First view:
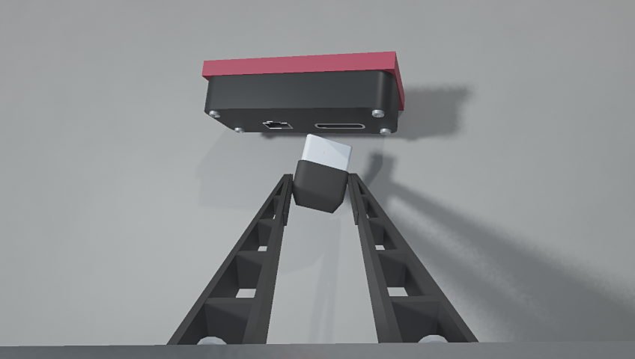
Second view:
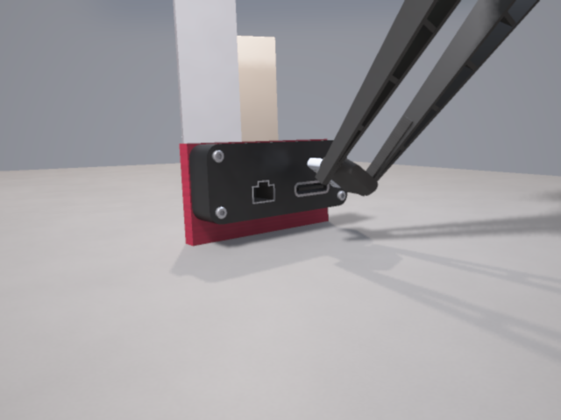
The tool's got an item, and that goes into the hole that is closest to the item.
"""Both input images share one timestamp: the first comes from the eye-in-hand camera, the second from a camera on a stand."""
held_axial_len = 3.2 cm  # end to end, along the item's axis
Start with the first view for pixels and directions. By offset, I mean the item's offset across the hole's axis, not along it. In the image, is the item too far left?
Yes
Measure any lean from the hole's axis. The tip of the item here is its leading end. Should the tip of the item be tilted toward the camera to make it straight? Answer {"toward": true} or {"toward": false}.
{"toward": false}
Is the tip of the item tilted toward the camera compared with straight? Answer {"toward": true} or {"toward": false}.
{"toward": true}
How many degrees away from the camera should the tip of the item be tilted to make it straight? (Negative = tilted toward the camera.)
4°
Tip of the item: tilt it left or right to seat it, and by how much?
Left by 7°
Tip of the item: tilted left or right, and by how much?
Right by 7°
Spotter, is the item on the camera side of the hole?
Yes
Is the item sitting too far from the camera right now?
No
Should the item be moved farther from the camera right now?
Yes
